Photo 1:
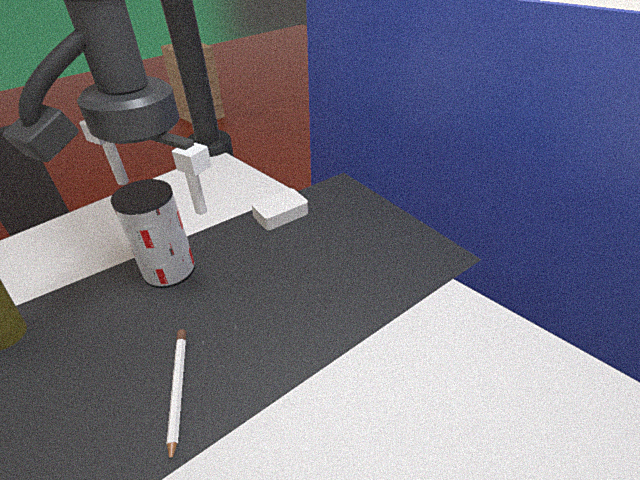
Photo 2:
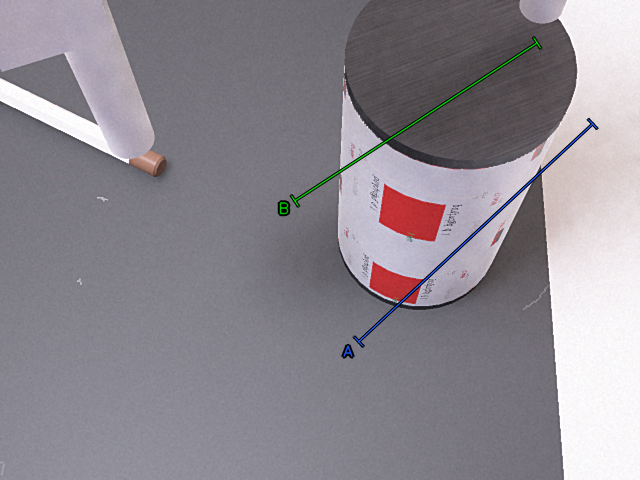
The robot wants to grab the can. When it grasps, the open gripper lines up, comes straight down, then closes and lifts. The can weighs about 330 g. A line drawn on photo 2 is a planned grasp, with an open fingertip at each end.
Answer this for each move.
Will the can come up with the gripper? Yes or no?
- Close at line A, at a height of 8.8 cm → No
